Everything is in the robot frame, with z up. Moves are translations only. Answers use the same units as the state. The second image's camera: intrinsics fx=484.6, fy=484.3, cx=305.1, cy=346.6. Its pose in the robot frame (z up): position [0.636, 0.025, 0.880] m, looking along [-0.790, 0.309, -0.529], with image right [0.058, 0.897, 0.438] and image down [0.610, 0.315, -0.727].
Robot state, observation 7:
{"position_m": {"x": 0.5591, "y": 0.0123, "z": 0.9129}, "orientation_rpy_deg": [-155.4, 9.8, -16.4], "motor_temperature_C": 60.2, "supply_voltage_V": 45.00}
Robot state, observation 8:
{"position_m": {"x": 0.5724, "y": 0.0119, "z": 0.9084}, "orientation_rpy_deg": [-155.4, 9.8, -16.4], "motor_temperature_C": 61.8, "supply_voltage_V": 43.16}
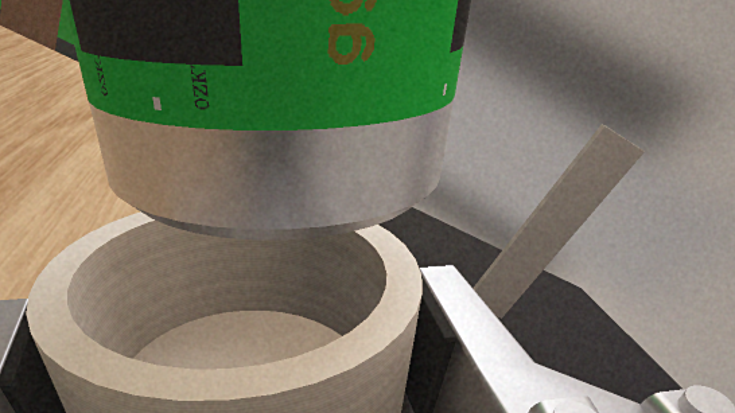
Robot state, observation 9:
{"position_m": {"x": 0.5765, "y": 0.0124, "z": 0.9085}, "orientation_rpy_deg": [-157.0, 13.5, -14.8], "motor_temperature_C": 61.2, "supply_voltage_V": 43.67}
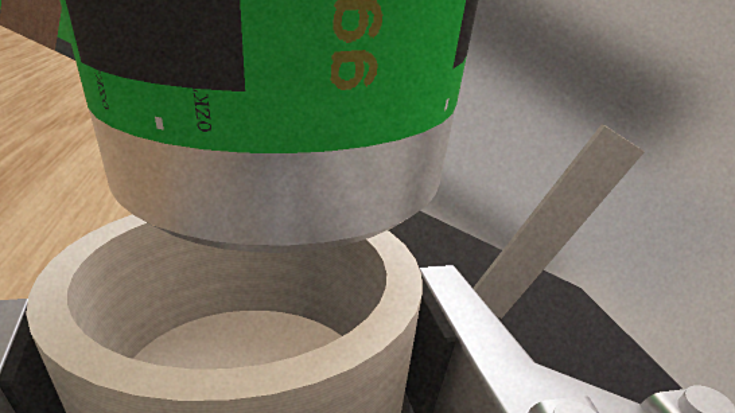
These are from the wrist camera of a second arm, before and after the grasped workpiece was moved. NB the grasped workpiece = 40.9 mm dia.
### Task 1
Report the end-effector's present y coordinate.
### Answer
0.0124 m

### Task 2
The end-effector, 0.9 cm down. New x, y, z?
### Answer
{"x": 0.5765, "y": 0.0124, "z": 0.8995}

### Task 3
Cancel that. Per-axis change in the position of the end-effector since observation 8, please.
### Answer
{"x": 0.0041, "y": 0.0005, "z": 0.0001}
